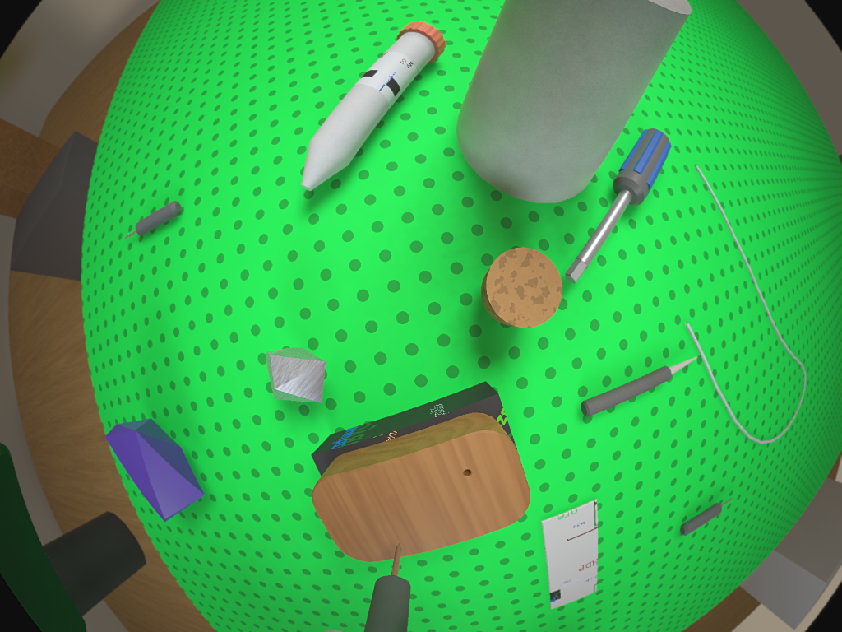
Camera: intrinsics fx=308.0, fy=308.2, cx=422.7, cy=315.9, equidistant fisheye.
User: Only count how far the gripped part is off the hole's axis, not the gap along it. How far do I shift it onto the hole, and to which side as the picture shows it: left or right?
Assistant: 22.5 mm to the right

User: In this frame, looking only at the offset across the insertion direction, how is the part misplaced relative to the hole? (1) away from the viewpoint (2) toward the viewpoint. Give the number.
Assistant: 1
